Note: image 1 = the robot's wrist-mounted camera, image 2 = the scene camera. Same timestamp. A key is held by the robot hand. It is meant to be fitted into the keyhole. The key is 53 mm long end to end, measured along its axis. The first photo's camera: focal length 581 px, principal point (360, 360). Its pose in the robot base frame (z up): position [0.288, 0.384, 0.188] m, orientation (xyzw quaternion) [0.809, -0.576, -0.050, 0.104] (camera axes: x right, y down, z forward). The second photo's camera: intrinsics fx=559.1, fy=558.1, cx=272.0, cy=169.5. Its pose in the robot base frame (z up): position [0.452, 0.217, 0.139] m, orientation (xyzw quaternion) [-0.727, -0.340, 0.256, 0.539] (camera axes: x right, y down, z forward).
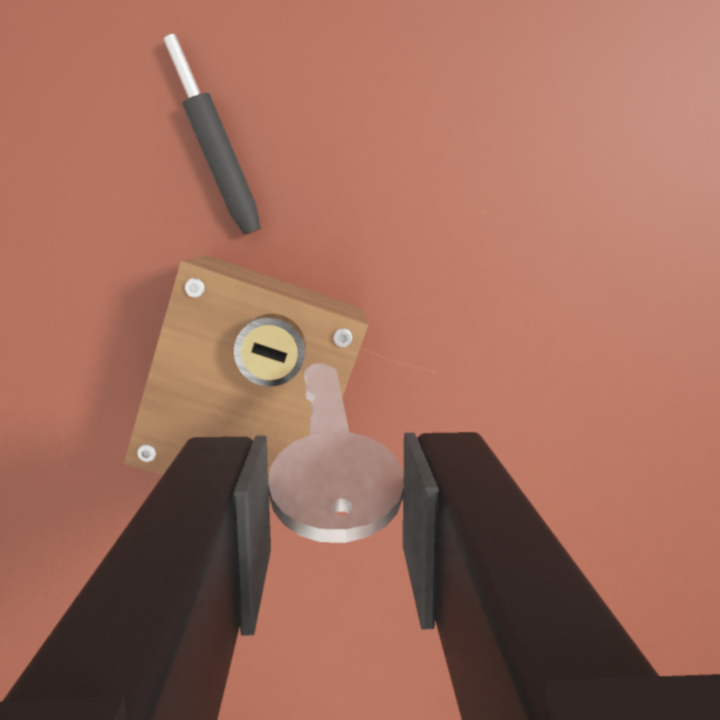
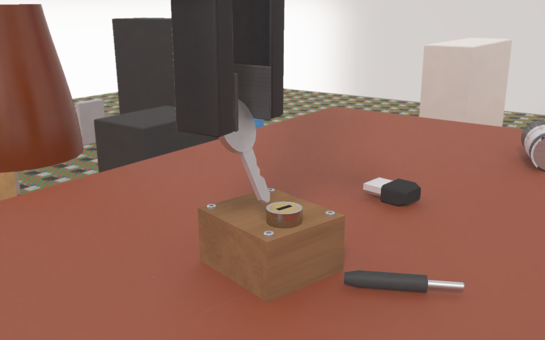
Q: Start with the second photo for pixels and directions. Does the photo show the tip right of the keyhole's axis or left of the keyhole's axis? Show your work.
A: Tip at (266, 201), keyhole at (284, 207)
Gap along the axis ≈ 6.7 mm
Pushed straight in, it lands at (266, 214)
Its miss has a component of 17.4 px left
Scale that way ≈ 2.01 px/mm
Offset = 17.4 / 2.01 = 8.7 mm
Answer: left

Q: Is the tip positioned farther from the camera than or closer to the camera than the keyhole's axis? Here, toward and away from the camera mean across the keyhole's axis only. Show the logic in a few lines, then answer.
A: The second photo: tip at (266, 201), keyhole at (284, 207)
The first photo: tip at (317, 367), keyhole at (269, 352)
Let g be the gap along the axis, d the offset away from the second photo's camera, and s the offset to the right in the second photo
s ≈ -8.7 mm
In the second photo it looks 2.8 mm out along the axis: 0.94 g + 0.35 d + 0.01 s = 2.8
In the first photo it looks -2.3 mm out along the axis: 0.24 g + 0.84 d - 0.49 s = -2.3
Solving: g = 6.7 mm, d = -9.7 mm
Answer: closer

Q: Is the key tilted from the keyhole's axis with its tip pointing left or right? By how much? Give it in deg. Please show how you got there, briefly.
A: Tip at (266, 201)
30 mm back along its center line: (243, 145)
If it were straight, that would be at (266, 141)
The difference has a component of 22.9 px left
At about 2.12 px/mm, that's 22.9 / 2.12 = 10.8 mm
Its tail end leans asin(10.8 / 30) = 21° that way, so its tip points right
Answer: 21 degrees right

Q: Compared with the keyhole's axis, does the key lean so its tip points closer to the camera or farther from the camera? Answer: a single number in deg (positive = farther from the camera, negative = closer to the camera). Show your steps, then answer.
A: If it were straight, the key would be seen about 70° from end-on
It's seen about 76° from end-on
Its tail end leans 76 - 70 = 6° farther from the camera, so its tip points closer to the camera
Answer: -6

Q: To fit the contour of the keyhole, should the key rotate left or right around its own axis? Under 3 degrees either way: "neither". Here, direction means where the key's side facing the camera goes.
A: left

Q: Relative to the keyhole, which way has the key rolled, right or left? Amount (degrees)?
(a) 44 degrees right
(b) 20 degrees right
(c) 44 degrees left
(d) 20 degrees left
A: b

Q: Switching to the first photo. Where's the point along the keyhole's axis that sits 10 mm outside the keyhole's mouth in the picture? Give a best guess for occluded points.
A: (264, 361)

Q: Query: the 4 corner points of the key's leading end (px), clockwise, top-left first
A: (312, 363), (322, 363), (322, 371), (312, 371)

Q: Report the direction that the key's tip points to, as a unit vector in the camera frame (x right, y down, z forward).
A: [-0.15, -0.55, 0.82]

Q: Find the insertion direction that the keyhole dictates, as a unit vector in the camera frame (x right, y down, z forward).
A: [-0.04, -0.23, 0.97]

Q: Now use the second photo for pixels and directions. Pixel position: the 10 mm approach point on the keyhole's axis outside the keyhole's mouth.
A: (284, 189)

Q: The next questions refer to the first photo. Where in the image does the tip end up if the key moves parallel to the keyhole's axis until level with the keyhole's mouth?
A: (318, 361)
